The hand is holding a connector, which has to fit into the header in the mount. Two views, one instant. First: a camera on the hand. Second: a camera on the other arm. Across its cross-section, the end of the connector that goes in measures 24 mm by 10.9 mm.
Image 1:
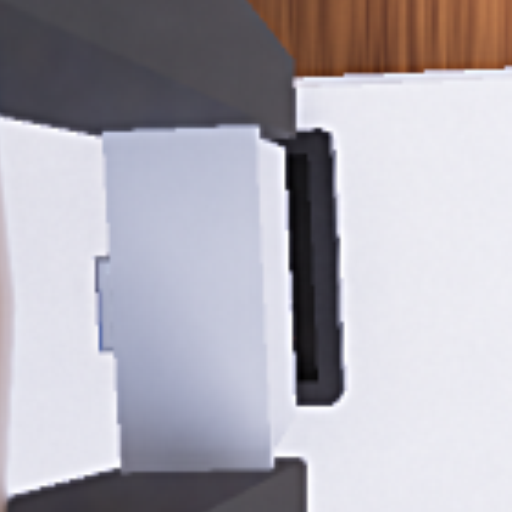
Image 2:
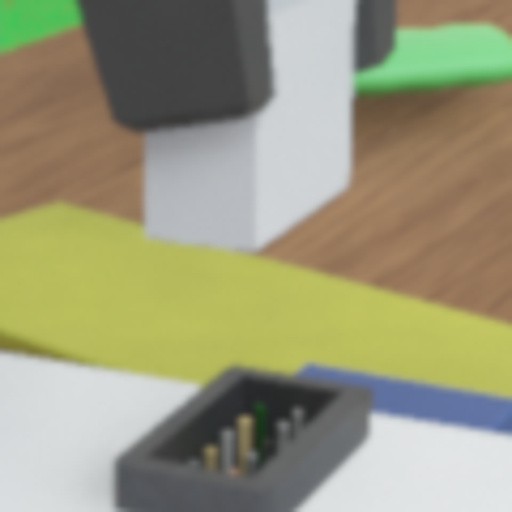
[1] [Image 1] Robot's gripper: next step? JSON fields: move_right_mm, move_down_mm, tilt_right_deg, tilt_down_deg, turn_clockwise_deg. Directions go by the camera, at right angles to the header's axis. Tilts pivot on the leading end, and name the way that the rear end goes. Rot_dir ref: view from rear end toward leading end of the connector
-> {"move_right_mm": -0.1, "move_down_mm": -0.1, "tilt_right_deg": 0, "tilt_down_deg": 0, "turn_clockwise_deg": 0}
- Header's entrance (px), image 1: (260, 270)
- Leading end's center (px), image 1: (230, 284)
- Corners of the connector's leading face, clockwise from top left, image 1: (163, 153), (284, 148), (296, 415), (176, 419)
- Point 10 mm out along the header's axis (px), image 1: (247, 276)
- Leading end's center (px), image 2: (250, 212)
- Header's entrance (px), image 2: (247, 423)
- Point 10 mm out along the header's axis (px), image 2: (248, 328)
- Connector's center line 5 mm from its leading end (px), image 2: (251, 161)
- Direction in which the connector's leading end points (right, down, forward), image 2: [0.02, 0.95, 0.32]
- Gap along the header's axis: 21.8 mm
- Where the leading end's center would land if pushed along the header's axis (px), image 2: (248, 423)
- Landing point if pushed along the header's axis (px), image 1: (261, 271)
